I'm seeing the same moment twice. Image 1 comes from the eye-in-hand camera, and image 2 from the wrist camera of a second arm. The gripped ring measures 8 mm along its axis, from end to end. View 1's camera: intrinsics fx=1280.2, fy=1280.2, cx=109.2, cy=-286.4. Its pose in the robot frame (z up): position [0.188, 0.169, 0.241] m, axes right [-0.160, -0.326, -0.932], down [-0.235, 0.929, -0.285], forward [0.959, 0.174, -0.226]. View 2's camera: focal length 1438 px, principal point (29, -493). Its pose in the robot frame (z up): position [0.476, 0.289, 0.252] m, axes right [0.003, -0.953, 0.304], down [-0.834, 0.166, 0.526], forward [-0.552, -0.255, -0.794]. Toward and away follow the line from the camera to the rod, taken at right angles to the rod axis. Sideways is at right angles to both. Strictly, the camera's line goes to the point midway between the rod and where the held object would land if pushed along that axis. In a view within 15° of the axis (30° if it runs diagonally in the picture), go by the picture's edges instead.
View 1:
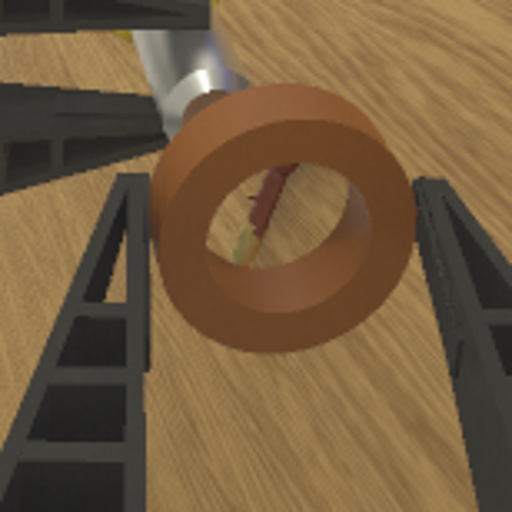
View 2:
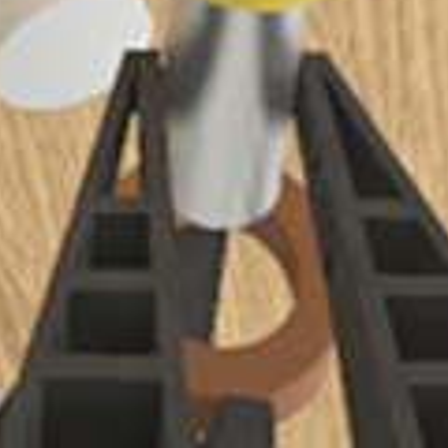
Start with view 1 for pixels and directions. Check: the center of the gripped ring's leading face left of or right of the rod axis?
Right
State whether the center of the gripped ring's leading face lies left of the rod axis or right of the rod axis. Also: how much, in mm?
Right, 2.6 mm
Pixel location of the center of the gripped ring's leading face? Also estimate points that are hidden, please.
(270, 196)
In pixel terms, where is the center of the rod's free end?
(214, 121)
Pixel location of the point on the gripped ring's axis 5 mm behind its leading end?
(282, 223)
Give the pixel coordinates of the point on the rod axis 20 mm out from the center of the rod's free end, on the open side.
(253, 214)
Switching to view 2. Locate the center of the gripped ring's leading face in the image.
(216, 261)
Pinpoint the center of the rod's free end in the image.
(216, 179)
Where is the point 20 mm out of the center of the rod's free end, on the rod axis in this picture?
(203, 284)
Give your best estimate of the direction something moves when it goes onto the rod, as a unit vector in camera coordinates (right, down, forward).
[0.00, -0.84, -0.54]
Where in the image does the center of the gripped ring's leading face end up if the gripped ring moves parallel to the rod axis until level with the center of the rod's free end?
(228, 160)
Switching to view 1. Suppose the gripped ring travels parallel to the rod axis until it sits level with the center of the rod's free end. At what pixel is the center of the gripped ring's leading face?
(231, 109)
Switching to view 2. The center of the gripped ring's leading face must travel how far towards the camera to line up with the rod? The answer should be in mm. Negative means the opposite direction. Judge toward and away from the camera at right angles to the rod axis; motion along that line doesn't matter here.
2.4
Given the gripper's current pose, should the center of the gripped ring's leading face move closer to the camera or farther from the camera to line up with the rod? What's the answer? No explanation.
Closer
